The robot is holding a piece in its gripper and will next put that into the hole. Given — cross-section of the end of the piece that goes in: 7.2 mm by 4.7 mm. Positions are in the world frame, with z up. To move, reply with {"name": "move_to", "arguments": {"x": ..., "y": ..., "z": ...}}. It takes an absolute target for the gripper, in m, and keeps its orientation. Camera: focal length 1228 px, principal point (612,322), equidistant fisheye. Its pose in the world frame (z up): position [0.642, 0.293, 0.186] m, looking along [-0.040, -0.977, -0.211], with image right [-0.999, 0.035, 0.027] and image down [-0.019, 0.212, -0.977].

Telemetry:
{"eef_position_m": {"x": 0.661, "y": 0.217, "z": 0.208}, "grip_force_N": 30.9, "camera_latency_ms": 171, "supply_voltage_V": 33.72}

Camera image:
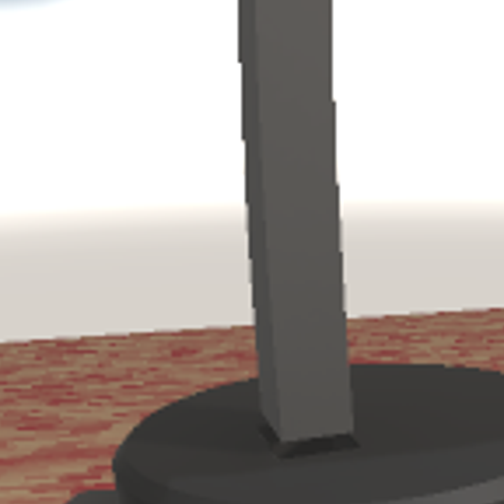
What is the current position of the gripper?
{"x": 0.661, "y": 0.217, "z": 0.208}
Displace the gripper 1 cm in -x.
{"name": "move_to", "arguments": {"x": 0.651, "y": 0.217, "z": 0.208}}
